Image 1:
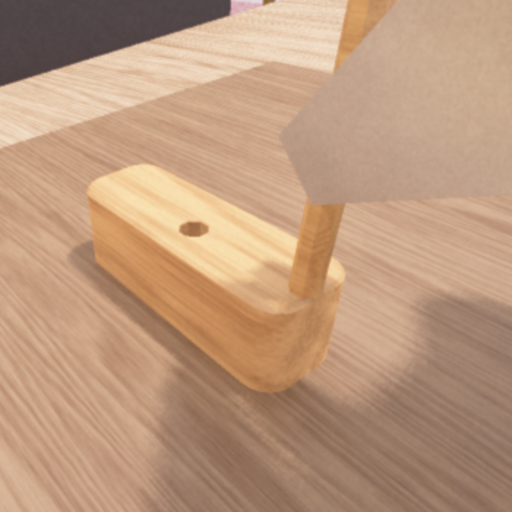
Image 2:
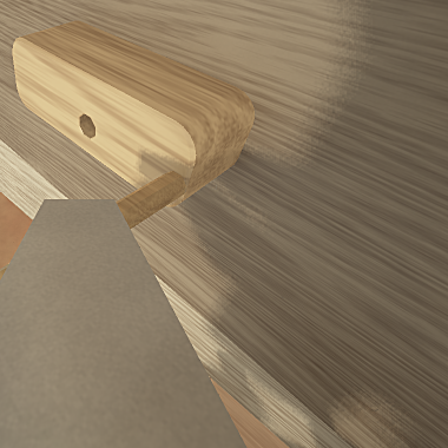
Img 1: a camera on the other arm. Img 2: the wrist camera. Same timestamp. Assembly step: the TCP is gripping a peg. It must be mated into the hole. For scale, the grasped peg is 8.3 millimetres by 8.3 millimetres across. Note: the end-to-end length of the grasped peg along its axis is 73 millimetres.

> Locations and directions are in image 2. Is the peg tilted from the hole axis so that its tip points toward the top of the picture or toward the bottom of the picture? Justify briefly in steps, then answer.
Tip at (174, 183)
20 mm back along its center line: (131, 210)
If it were straight, that would be at (130, 213)
The difference has a component of 2.8 px toward the top of the picture
At about 3.39 px/mm, that's 2.8 / 3.39 = 0.8 mm
Its rear end leans asin(0.8 / 20) = 2° that way, so its tip points toward the bottom of the picture
=> Down

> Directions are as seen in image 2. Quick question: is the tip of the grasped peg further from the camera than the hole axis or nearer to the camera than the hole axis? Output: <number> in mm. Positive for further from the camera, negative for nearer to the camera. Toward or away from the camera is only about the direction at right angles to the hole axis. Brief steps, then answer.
Image 2: tip at (174, 183), hole at (86, 126)
Image 1: tip at (304, 289), hole at (193, 228)
Let g be the gap along the axis, d the offset away from image 2's camera, and s the offset downward in image 2
s ≈ 32.6 mm
In image 2 it looks -18.0 mm out along the axis: 0.83 g + 0.55 d - 0.08 s = -18.0
In image 1 it looks 29.9 mm across the axis (right is positive): -1.0 d + 0.03 s = 29.9
Solving: g = 0.6 mm, d = -28.9 mm
=> -28.9
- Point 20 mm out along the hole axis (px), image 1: (194, 172)
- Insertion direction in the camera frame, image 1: [0.06, 0.81, 0.59]
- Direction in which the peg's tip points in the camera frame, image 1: [0.00, 0.83, 0.56]
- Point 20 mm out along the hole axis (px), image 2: (45, 146)
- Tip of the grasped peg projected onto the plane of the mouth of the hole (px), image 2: (175, 183)
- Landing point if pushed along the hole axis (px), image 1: (304, 291)
